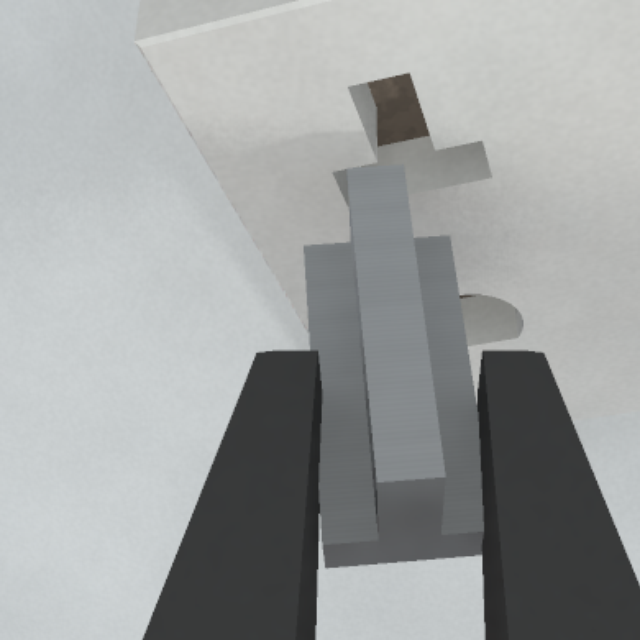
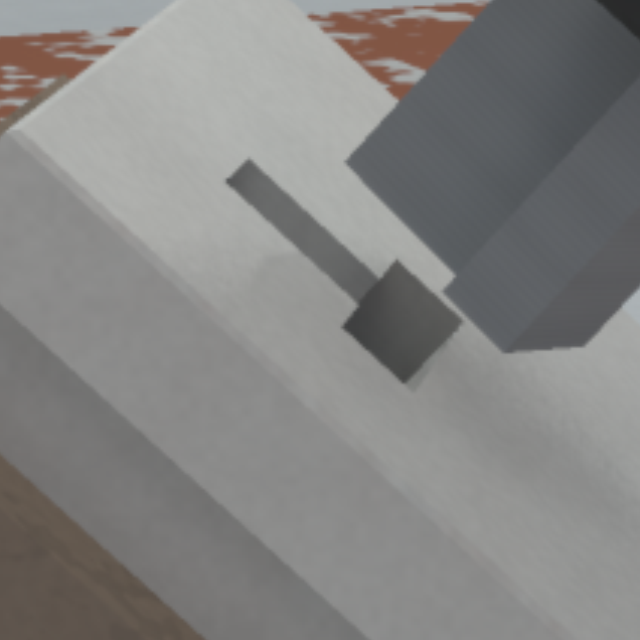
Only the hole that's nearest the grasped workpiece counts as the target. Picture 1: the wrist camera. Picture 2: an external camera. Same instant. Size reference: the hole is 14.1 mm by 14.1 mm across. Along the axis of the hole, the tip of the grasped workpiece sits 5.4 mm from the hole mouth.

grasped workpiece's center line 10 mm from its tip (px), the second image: x=584, y=112

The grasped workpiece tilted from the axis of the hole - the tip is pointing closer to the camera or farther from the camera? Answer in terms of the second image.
closer

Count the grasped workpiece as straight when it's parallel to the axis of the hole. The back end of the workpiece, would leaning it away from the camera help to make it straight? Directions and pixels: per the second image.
No
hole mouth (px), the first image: x=400, y=139
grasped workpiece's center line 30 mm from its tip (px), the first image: x=409, y=518

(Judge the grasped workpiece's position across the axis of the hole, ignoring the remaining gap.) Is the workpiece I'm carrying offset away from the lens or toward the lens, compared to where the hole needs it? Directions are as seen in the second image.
It's offset toward the lens.

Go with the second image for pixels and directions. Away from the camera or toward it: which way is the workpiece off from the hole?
toward
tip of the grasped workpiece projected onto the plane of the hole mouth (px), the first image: x=375, y=176

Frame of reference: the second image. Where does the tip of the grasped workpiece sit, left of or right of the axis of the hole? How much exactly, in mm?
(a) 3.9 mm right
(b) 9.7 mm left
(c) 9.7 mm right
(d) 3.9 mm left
a

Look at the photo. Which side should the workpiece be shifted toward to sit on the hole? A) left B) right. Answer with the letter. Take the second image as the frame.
A
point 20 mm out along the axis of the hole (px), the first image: x=405, y=324
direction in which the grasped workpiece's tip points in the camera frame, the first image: [-0.09, -0.85, 0.51]
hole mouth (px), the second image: x=338, y=263
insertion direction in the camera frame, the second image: [-0.68, 0.69, 0.23]
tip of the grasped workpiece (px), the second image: x=452, y=256

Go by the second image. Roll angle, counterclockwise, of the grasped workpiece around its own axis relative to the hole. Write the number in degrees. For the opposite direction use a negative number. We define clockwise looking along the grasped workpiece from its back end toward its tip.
-15

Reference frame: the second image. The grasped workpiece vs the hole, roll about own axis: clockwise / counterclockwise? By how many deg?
clockwise, 15°
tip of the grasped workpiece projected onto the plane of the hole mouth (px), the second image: x=381, y=330
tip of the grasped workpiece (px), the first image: x=376, y=222
